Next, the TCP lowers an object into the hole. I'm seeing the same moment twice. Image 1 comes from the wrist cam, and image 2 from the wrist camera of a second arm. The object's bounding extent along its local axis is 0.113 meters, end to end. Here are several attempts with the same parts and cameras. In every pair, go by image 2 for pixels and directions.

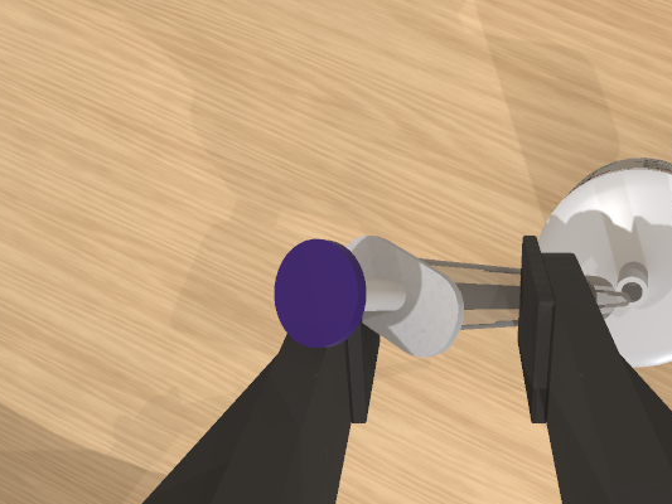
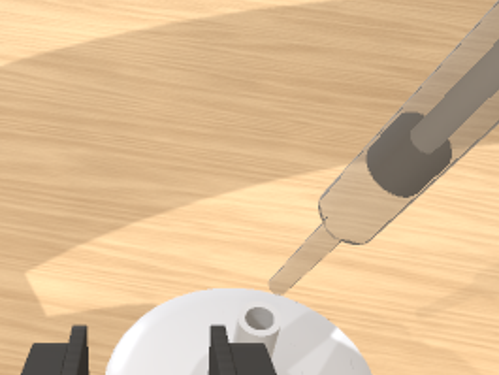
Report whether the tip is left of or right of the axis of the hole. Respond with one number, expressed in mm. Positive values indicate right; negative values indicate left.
1.6

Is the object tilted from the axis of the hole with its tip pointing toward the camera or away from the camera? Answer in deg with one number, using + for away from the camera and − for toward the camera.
5

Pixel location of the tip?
[277, 286]

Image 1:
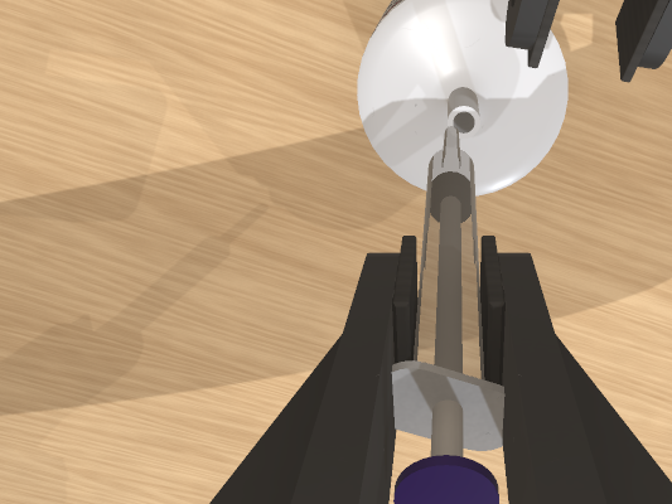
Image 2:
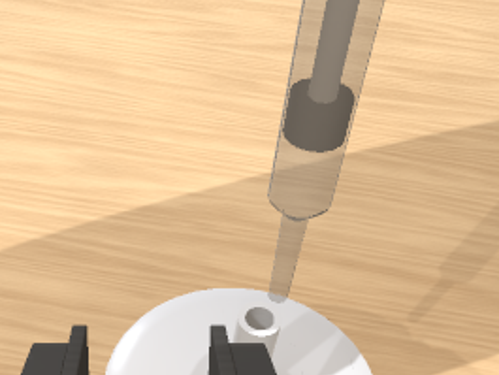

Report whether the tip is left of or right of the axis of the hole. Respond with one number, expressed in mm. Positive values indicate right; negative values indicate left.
2.2

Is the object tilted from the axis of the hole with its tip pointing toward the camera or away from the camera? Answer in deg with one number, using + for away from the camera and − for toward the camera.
-4

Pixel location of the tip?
[277, 296]

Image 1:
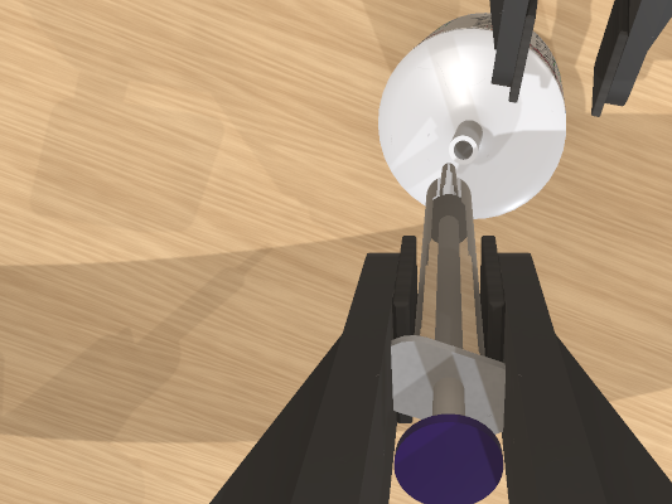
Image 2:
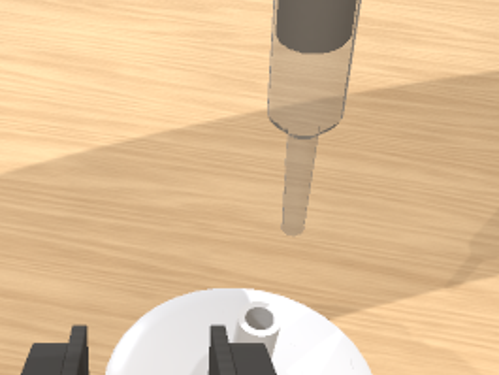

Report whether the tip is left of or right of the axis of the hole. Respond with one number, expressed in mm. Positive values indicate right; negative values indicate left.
1.7

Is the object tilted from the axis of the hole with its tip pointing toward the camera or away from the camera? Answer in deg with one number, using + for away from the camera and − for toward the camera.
2

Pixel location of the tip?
[292, 228]

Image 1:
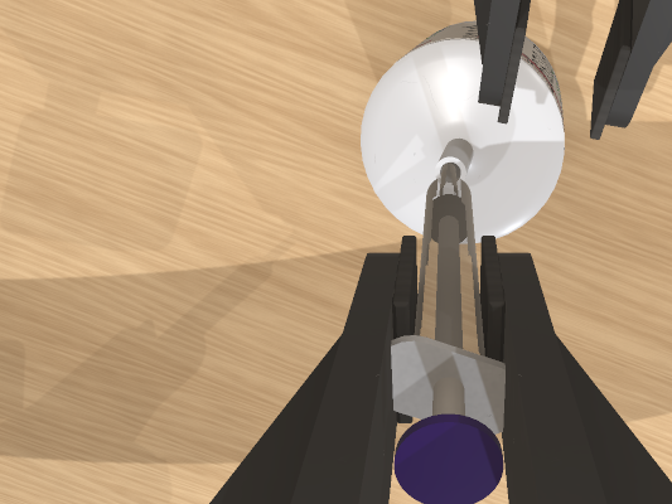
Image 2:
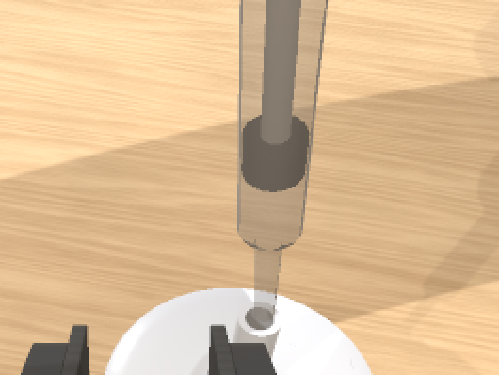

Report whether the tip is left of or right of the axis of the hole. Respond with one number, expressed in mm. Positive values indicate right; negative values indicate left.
0.7

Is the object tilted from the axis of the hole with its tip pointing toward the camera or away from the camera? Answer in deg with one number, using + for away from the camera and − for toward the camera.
2

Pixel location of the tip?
[264, 314]

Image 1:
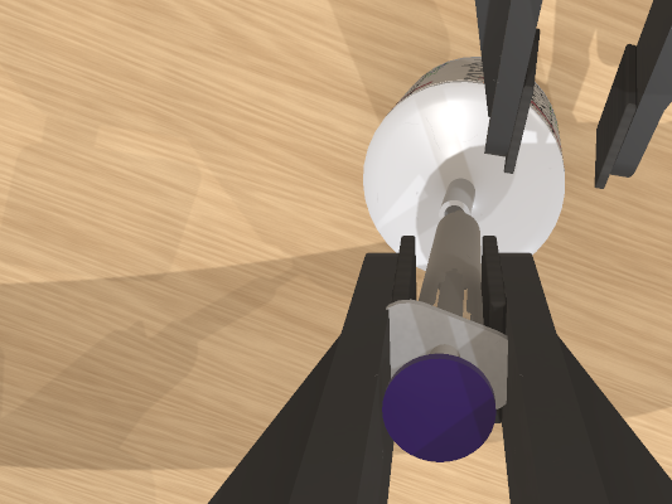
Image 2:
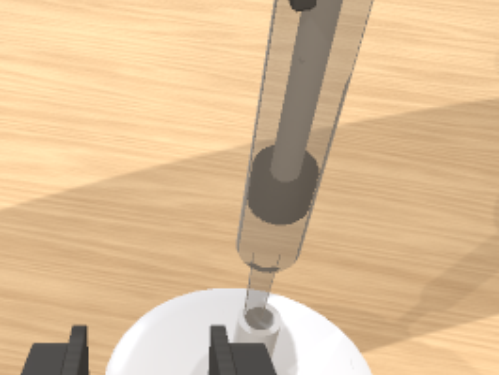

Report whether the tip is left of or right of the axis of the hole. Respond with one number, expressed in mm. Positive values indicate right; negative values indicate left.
-1.3

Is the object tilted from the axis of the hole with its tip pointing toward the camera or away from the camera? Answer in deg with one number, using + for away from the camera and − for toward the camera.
10

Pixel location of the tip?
[252, 315]

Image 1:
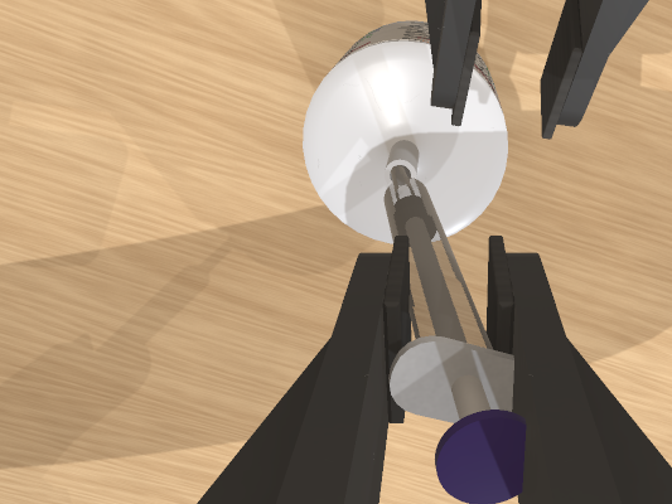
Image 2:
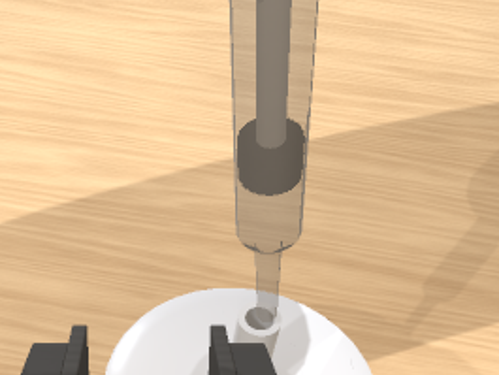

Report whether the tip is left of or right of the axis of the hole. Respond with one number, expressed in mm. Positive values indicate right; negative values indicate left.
1.1

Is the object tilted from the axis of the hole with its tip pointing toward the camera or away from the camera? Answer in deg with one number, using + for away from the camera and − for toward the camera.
4

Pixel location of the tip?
[266, 314]
